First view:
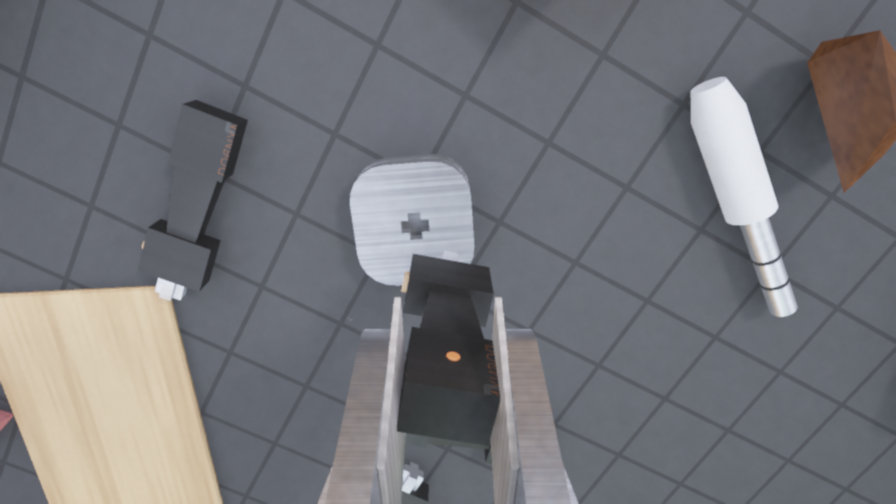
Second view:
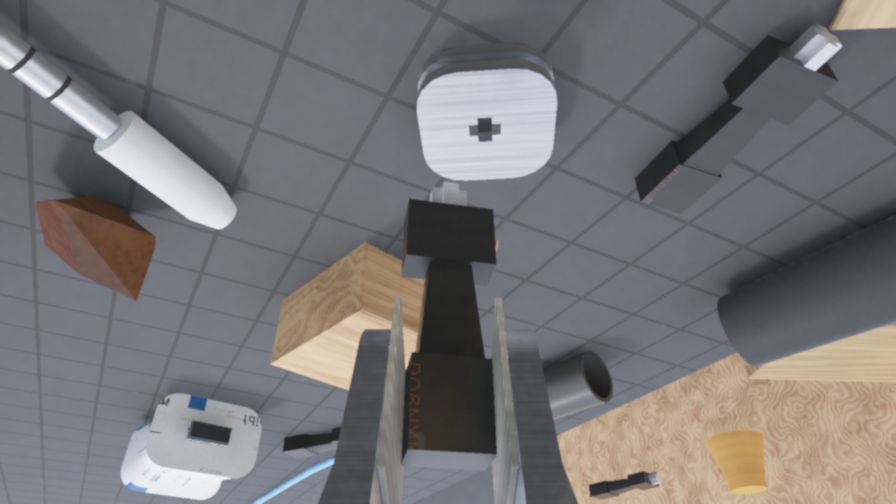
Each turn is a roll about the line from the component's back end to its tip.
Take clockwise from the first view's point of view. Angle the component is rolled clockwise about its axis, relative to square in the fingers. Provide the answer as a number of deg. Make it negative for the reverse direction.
11
